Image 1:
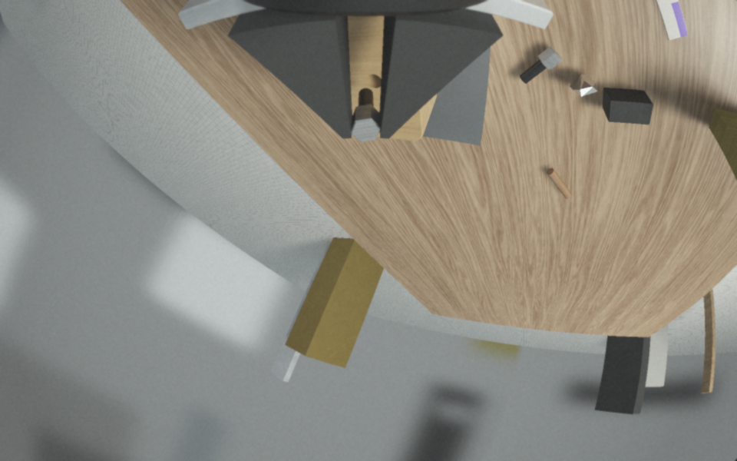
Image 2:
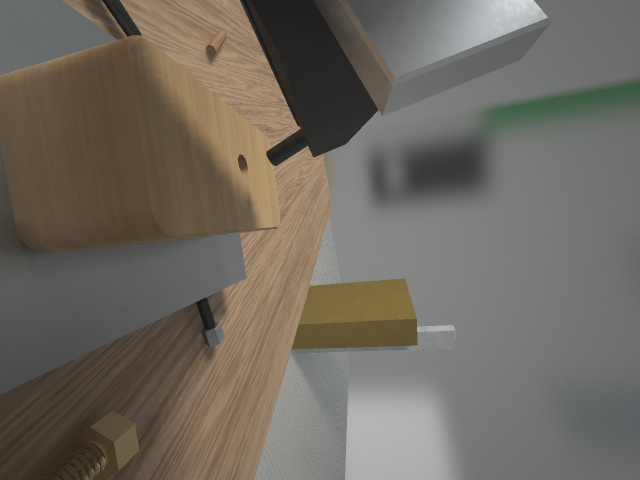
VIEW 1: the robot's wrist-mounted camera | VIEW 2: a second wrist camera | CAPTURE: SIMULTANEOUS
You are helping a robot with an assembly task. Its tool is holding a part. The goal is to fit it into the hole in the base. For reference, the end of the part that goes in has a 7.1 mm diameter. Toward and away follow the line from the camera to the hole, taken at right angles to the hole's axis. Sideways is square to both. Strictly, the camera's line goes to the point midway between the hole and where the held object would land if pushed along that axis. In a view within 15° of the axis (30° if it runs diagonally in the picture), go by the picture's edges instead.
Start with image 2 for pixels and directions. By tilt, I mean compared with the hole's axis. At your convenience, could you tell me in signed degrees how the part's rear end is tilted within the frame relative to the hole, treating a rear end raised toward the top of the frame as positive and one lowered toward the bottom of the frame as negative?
+21.5°
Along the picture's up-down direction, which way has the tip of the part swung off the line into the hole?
Downward
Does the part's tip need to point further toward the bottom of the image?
No
